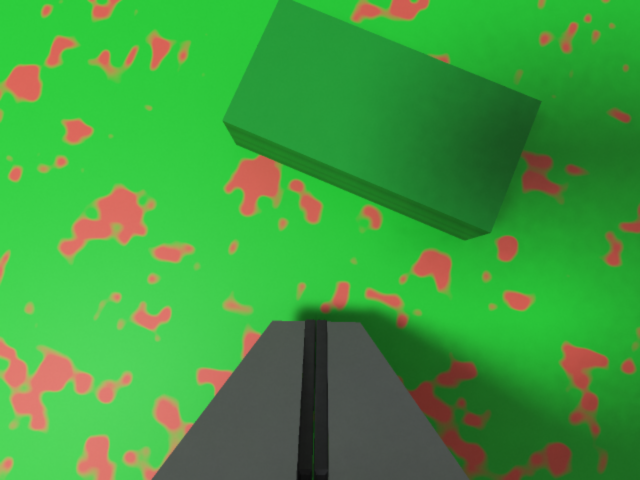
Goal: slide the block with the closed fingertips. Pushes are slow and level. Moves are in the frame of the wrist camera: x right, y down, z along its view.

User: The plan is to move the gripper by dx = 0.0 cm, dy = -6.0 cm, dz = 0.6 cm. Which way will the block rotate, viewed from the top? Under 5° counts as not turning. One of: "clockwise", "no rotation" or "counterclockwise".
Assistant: clockwise

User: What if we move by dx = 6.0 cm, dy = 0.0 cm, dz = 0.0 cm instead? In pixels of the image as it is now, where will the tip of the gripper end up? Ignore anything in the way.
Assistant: (611, 342)
